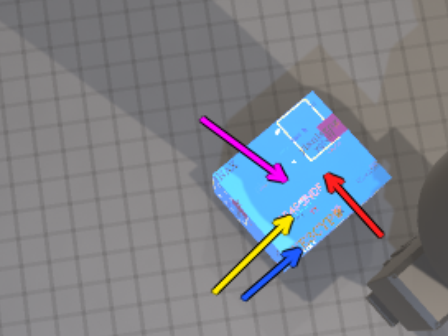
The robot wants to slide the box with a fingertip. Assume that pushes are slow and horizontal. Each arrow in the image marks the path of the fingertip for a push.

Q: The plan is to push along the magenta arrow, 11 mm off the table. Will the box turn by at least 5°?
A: No.
